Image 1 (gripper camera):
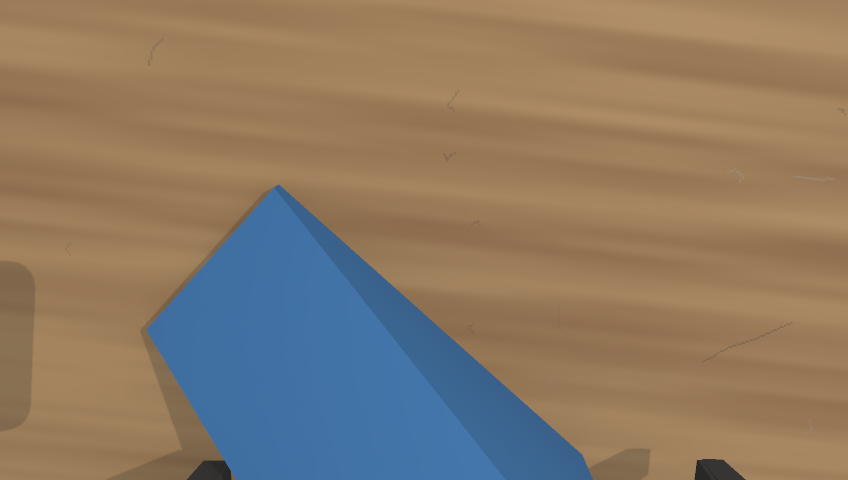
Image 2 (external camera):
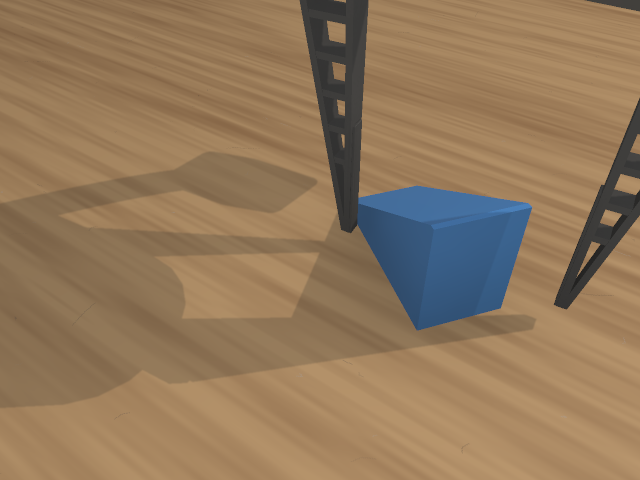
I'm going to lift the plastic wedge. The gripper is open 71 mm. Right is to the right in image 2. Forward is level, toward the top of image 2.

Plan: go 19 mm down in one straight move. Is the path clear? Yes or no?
No
